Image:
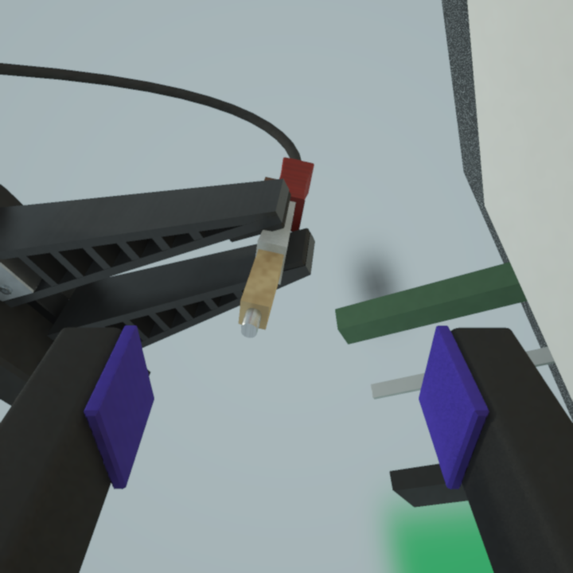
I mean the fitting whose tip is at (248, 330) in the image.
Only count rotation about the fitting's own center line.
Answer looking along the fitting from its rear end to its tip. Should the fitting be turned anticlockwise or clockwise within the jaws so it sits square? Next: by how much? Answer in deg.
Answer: 32 degrees clockwise
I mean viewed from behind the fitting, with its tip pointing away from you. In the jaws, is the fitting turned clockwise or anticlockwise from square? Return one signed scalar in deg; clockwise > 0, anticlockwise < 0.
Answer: -32
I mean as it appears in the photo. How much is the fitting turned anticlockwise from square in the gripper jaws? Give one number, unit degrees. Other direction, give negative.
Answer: -32
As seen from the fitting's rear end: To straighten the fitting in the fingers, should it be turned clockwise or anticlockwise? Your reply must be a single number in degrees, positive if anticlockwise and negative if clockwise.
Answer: -32
